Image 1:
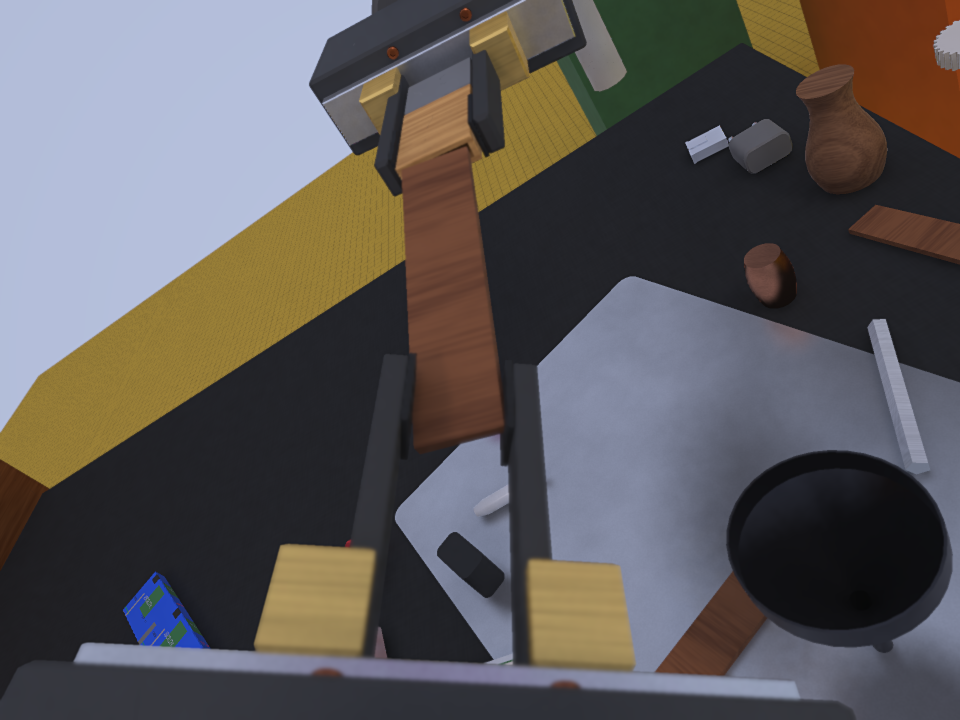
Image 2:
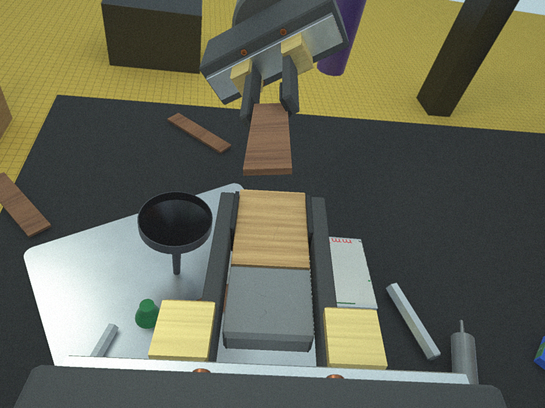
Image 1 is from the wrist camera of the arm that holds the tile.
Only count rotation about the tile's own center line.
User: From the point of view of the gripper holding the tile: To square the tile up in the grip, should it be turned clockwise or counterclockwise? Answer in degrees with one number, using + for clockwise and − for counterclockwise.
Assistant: 24
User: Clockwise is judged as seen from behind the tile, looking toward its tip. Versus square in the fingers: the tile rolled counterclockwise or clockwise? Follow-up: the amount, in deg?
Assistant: 24° counterclockwise
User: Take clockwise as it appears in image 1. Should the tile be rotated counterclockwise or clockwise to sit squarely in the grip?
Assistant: Clockwise
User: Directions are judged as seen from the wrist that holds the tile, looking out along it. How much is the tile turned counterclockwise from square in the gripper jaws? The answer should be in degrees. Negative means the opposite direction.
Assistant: 24
